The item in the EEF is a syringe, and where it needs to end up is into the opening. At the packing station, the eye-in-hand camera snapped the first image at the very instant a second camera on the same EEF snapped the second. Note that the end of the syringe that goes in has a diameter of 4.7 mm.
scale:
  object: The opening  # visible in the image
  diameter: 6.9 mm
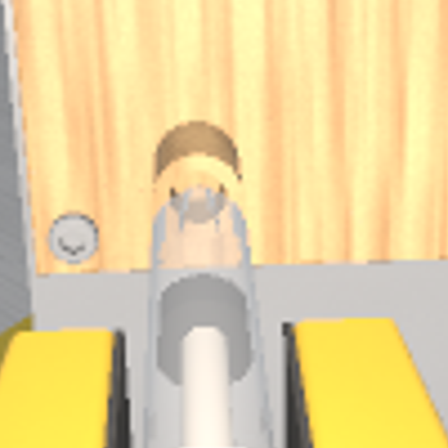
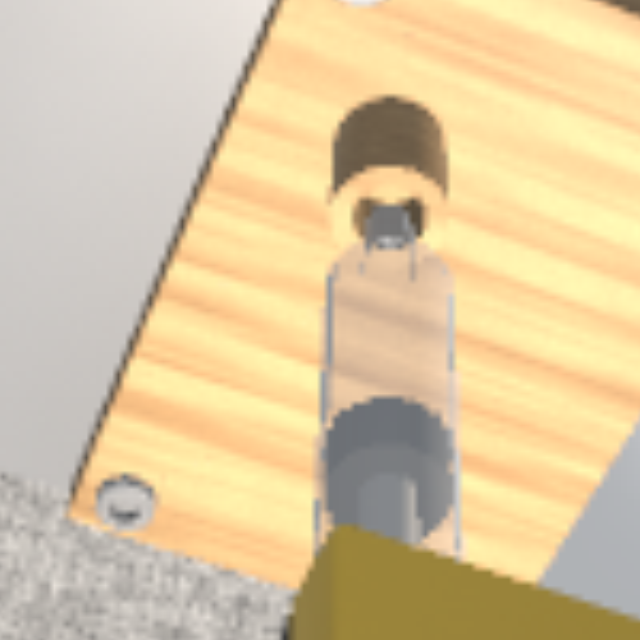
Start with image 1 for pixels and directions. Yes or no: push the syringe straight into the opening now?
Yes. It's lined up and straight, so guide it straight in.
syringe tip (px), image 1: [198, 198]
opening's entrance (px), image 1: [198, 197]
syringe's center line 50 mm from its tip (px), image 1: [206, 398]
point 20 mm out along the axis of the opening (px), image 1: [200, 262]
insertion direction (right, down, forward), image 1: [0.02, -0.49, 0.87]
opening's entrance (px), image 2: [389, 218]
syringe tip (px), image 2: [389, 220]
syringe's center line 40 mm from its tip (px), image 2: [388, 497]
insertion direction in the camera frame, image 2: [0.02, -0.66, 0.75]
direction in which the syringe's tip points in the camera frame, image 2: [0.02, -0.66, 0.75]
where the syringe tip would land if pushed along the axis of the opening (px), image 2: [389, 218]
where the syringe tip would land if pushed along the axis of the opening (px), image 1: [198, 197]
